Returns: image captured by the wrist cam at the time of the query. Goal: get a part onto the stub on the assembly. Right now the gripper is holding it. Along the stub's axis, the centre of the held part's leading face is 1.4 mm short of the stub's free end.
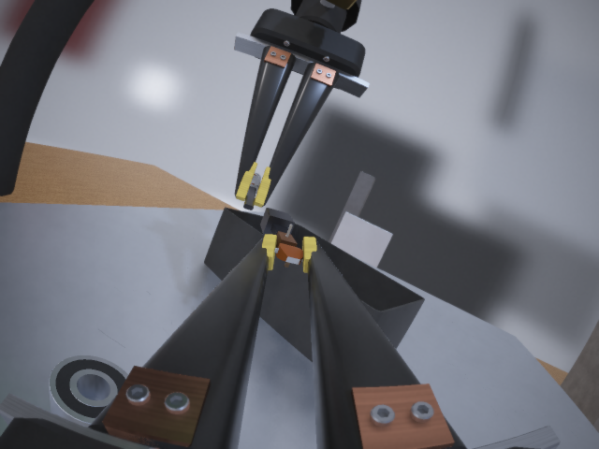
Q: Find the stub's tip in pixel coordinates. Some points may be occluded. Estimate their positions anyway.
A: (248, 207)
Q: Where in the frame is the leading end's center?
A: (275, 219)
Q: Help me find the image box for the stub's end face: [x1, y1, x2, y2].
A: [243, 204, 253, 210]
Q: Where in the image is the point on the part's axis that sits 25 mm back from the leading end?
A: (282, 235)
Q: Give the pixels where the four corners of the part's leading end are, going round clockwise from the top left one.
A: (266, 206), (290, 213), (283, 231), (259, 225)
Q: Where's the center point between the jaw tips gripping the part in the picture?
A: (289, 242)
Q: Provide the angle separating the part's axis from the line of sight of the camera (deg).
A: 22
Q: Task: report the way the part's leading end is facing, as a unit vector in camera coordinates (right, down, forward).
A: [-0.22, -0.36, 0.91]
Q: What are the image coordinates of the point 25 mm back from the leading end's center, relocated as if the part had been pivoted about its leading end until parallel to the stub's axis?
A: (276, 234)
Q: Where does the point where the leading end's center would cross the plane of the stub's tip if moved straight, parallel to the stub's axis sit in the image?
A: (274, 218)
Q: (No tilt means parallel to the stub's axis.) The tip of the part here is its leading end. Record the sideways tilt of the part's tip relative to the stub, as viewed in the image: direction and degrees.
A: Left, 8°
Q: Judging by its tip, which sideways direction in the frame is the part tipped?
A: Left
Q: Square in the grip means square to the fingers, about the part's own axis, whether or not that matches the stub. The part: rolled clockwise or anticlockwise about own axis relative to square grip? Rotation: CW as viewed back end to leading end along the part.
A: clockwise
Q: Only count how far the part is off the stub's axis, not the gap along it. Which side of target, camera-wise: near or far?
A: Far.
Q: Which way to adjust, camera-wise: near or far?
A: Near.
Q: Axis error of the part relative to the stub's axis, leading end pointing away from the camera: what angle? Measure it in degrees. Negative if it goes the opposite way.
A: -1
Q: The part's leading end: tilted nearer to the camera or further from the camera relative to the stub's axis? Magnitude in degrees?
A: 1 degree nearer
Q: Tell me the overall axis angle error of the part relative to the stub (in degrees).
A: 8
